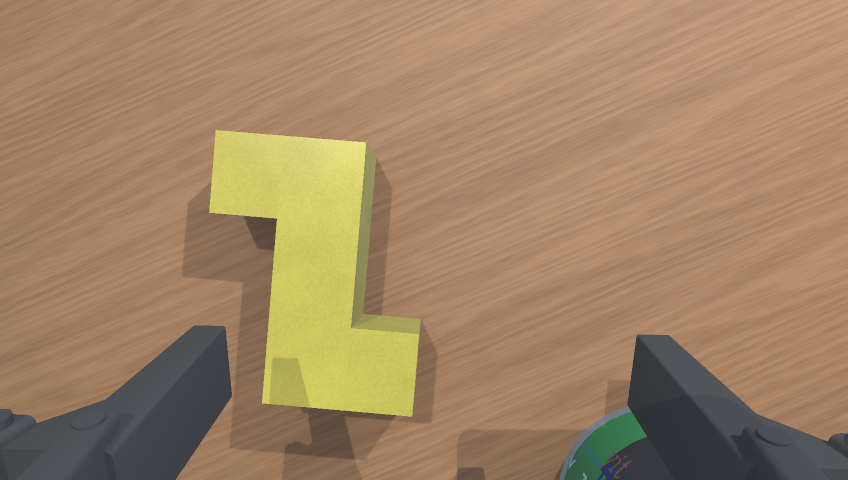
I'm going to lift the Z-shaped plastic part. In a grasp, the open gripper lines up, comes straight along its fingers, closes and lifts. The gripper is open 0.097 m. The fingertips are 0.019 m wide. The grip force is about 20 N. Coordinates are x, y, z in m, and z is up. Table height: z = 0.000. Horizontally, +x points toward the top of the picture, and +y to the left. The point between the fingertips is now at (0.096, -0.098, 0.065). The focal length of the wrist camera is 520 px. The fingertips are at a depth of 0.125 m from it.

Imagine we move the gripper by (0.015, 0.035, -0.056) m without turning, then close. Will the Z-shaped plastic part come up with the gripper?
Yes

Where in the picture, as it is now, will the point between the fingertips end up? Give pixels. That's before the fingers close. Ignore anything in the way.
(330, 282)

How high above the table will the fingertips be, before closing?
0.010 m

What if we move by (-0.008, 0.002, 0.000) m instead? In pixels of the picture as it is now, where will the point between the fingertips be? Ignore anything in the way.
(422, 398)
